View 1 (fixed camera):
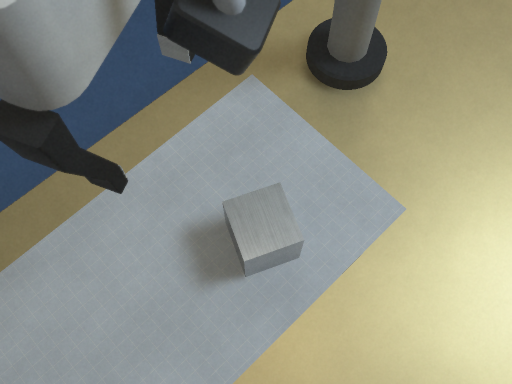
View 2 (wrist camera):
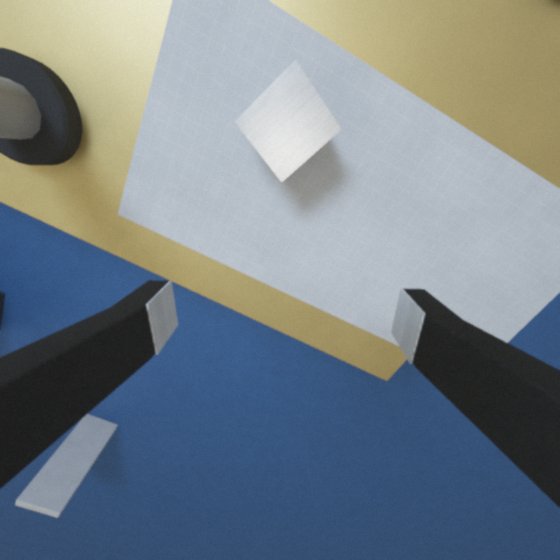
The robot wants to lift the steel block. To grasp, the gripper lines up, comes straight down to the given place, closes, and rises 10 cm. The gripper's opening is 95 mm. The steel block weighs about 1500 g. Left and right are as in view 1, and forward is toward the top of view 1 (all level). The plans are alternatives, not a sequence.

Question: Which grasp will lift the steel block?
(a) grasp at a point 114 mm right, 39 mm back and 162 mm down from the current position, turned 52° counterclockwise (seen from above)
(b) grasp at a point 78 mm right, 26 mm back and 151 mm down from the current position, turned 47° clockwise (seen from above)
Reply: (b)
